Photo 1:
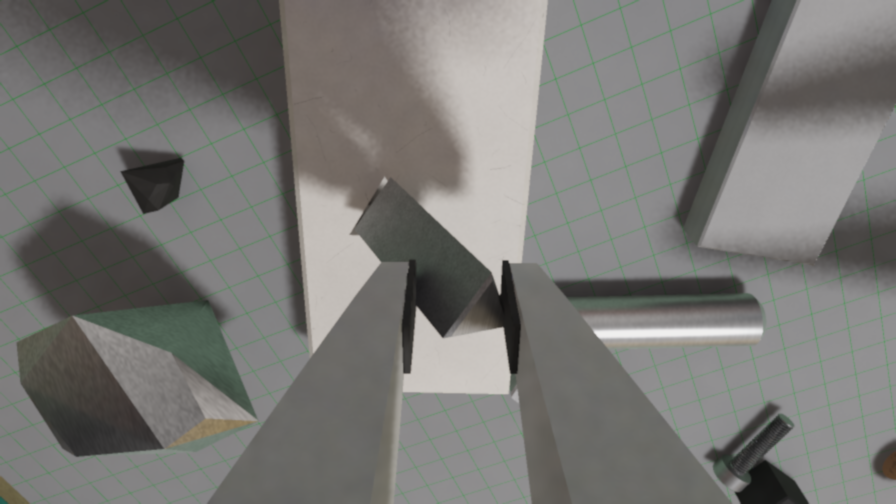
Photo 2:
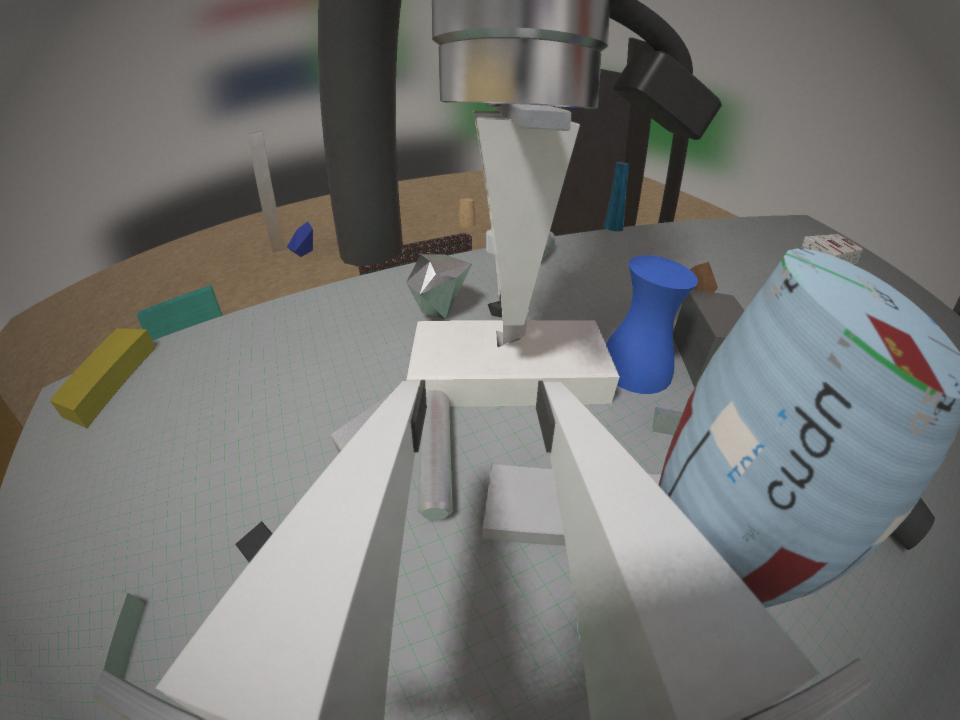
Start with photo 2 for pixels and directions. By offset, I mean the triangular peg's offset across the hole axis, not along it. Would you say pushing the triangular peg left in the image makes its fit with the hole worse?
No
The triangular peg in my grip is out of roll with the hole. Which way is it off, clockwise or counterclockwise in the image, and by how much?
Clockwise, by 8°.
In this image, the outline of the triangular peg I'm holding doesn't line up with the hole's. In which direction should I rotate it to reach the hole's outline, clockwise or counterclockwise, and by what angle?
Counterclockwise, 8°.
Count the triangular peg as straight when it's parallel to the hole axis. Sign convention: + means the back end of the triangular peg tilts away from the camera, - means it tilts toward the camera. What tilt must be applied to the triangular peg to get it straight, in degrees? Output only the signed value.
+29
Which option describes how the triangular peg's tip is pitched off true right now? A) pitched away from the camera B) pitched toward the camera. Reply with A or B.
A
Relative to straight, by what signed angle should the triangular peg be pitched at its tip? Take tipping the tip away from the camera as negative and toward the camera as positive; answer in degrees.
+29°
